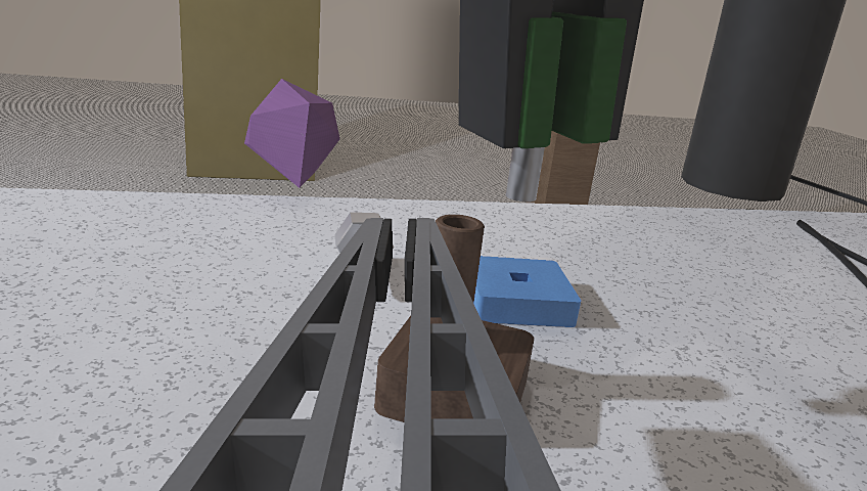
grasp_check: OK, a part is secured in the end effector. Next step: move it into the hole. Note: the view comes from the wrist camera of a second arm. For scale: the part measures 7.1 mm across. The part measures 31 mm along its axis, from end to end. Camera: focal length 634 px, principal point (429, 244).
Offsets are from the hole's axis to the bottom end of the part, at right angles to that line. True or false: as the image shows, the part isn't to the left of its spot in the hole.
True
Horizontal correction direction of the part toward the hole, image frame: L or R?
L
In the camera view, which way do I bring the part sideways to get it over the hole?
To the left
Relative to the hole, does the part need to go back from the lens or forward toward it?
Back from the lens, 5 mm.
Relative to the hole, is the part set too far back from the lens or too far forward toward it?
Too far forward toward the lens, 5 mm.
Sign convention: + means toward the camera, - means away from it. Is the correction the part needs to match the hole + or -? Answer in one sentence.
The correction is -.
